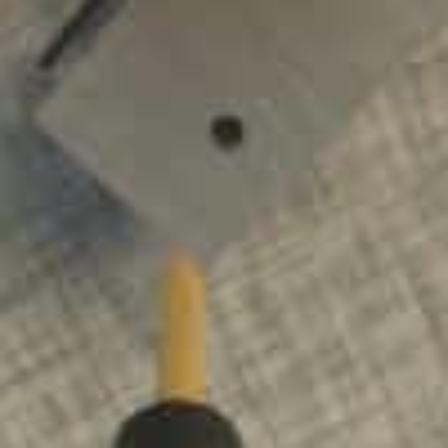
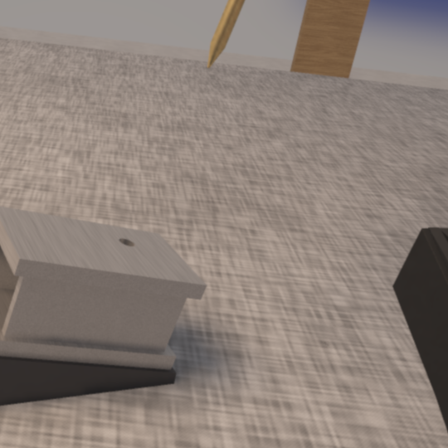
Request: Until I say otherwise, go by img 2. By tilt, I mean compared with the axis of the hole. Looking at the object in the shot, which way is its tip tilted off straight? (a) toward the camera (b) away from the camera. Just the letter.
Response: a

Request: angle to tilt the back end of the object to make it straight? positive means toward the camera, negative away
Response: +7.6°

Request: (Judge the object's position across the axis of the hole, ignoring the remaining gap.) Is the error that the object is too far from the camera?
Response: No

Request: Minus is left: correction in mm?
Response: -4.2 mm

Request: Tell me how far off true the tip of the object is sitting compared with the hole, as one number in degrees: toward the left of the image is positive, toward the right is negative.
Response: 1.9°

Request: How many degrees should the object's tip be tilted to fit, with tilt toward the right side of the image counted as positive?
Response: 1.9°

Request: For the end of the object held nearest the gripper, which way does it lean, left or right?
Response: right
